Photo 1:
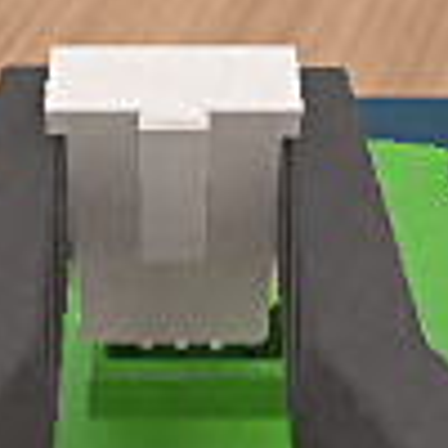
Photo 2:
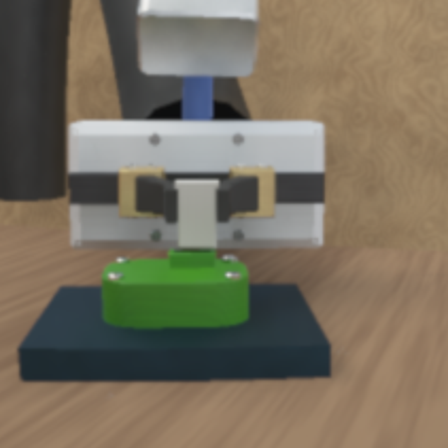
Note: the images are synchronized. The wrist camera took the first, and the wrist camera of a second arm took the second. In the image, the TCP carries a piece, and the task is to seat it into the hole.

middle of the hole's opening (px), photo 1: (199, 330)
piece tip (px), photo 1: (173, 315)
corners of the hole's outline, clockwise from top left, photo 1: (107, 301), (289, 301), (294, 360), (104, 360)
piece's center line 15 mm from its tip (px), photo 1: (173, 164)
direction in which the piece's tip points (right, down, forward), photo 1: [-0.02, 0.73, 0.68]
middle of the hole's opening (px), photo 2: (192, 250)
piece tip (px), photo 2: (197, 246)
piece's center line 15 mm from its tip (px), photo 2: (197, 202)
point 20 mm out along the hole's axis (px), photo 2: (191, 192)
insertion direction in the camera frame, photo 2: [-0.01, 0.99, 0.10]
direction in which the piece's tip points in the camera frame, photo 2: [-0.01, 0.99, 0.10]
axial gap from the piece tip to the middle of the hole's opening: 2 mm
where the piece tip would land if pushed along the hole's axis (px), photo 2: (197, 250)
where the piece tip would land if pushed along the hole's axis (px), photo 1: (173, 329)

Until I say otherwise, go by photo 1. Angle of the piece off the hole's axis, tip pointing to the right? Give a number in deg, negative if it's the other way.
0

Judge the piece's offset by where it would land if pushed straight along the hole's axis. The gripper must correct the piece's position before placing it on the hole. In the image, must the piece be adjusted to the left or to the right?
To the right

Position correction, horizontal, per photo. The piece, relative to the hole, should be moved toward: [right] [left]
Right
